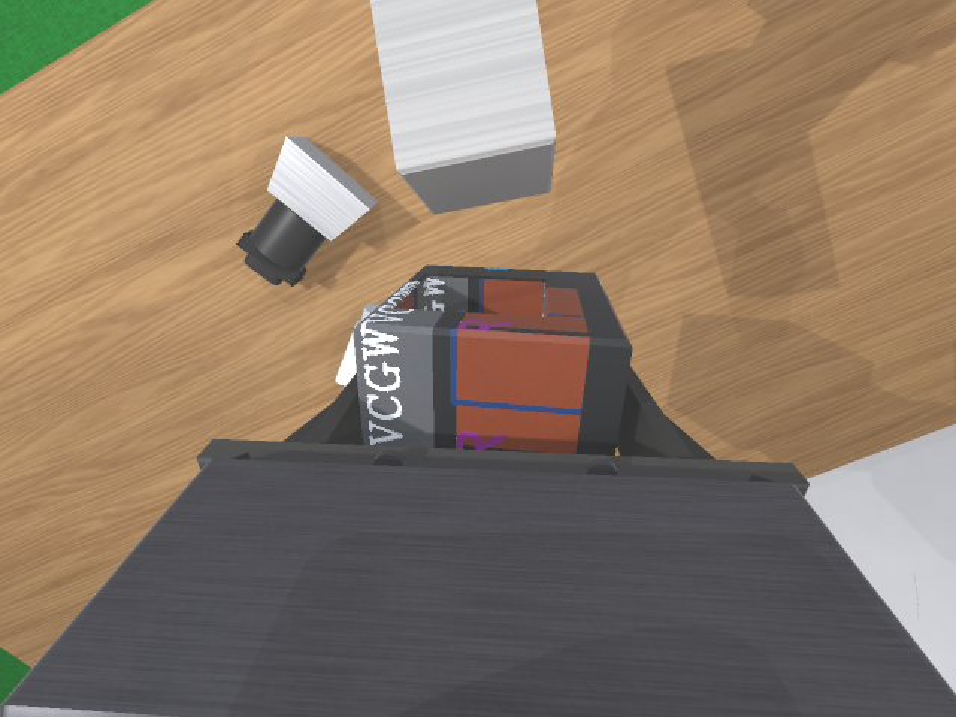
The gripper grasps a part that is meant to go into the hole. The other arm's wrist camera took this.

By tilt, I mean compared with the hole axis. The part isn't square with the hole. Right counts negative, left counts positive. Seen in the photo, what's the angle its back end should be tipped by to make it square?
-9.9°

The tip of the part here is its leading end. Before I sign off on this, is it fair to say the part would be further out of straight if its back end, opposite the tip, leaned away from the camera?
Yes

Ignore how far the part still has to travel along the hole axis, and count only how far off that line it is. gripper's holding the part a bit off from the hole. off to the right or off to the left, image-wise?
to the right

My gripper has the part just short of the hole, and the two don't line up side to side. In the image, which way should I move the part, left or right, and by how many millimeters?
Left, 1 mm
